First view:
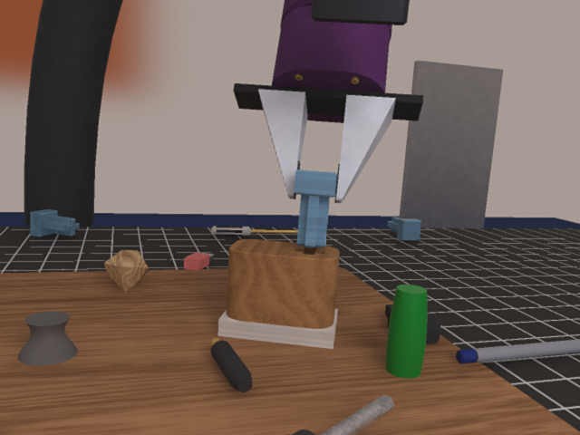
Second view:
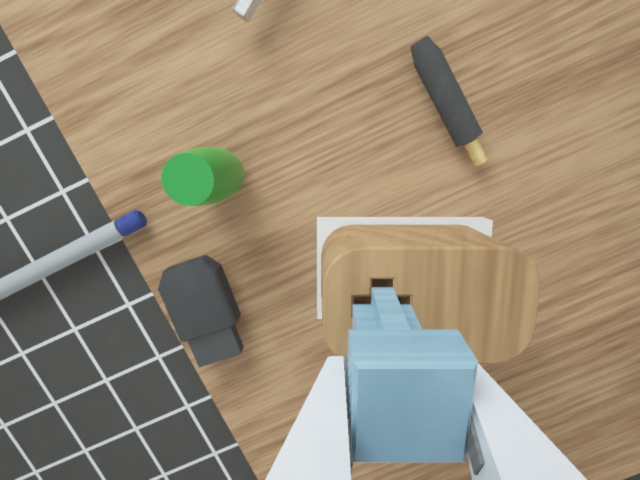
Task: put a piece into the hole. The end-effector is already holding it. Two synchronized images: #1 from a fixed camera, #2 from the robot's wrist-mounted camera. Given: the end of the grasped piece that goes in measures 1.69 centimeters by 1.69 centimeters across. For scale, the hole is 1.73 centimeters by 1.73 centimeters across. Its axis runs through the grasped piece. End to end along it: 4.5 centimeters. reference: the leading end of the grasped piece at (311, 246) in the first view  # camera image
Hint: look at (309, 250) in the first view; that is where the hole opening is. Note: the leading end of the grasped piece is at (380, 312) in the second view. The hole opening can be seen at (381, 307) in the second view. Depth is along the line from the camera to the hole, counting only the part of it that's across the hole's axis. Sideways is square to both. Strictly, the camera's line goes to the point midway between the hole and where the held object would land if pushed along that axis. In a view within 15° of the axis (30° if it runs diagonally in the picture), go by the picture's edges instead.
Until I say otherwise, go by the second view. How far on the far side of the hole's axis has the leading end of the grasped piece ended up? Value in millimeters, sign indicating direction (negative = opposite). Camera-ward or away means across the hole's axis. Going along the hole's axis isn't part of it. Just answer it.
0.2

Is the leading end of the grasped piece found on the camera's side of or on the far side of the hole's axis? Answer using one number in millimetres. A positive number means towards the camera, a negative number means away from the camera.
-0.2

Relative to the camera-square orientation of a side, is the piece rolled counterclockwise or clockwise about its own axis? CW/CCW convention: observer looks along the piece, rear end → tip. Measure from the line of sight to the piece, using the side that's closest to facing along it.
clockwise

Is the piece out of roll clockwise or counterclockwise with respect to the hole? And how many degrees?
0°

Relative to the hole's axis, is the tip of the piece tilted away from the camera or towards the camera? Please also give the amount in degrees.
towards, 5°

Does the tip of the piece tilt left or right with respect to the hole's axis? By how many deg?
right, 3°

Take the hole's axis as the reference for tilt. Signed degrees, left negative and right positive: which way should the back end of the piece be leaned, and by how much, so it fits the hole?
+3°
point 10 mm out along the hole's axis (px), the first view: (310, 234)
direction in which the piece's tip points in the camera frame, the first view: [-0.08, 0.99, 0.08]
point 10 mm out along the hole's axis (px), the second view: (387, 319)
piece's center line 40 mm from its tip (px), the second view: (407, 399)
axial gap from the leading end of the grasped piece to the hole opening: 2.8 mm
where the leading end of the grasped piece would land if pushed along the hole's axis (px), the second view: (379, 308)
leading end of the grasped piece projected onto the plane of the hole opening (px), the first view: (310, 250)

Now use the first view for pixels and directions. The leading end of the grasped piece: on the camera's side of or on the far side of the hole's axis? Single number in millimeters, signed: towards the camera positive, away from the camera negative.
-0.5
